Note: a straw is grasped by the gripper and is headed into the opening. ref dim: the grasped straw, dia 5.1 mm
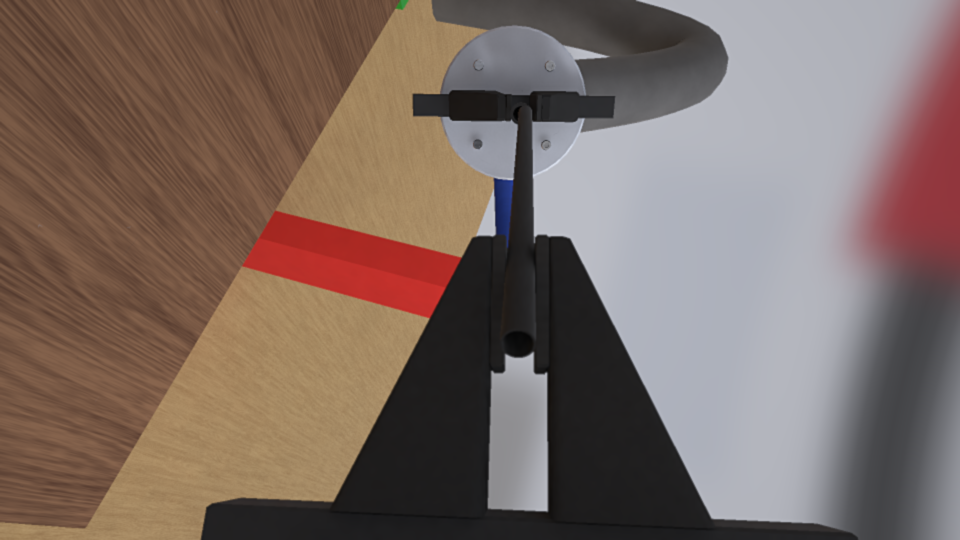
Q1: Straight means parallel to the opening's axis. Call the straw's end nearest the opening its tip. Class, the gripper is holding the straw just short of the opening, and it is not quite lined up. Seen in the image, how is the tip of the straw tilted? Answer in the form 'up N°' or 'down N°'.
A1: up 11°
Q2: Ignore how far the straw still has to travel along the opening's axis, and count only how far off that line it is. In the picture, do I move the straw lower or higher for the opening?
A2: Move it lower in the picture.
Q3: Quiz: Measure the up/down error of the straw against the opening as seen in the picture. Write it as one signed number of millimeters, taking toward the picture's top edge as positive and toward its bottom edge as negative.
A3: +0.6 mm
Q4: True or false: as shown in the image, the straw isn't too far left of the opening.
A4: True
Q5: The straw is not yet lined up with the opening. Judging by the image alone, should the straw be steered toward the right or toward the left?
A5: Toward the left
